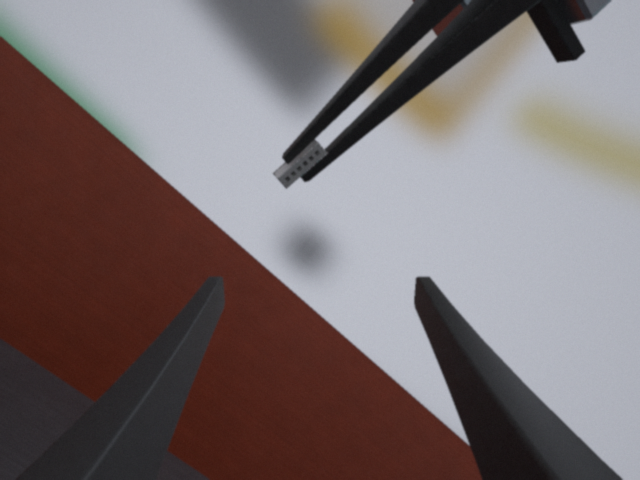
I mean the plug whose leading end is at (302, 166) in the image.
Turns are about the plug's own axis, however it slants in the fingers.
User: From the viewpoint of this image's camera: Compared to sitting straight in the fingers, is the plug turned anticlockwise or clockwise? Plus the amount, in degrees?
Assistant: Clockwise, 2.6 degrees
